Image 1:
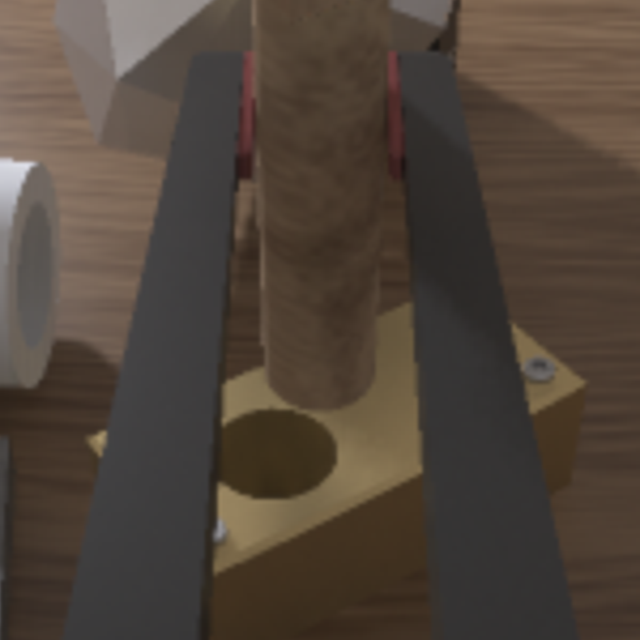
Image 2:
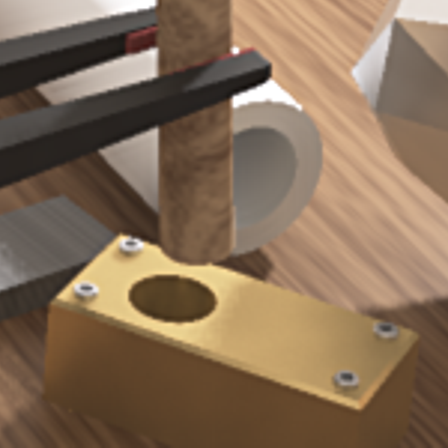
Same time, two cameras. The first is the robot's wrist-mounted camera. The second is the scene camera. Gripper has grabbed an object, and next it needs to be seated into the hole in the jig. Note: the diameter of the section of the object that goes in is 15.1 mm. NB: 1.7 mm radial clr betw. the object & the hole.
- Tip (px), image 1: (320, 369)
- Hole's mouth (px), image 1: (273, 452)
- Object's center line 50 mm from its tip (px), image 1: (321, 78)
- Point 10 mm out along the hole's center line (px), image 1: (271, 404)
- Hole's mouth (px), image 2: (172, 298)
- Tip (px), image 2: (196, 244)
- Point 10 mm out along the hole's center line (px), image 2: (176, 256)
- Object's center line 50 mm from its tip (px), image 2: (194, 31)
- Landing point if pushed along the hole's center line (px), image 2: (190, 314)
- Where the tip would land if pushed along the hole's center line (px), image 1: (320, 452)

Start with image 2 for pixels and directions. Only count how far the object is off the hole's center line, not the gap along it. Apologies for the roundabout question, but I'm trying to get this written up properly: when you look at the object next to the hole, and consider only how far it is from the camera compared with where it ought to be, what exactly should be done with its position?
Move it farther from the camera

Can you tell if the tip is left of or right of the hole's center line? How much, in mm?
Right, 3.9 mm

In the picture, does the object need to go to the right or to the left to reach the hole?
It needs to go to the left.

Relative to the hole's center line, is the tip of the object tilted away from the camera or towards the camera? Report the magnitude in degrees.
Away, 3°
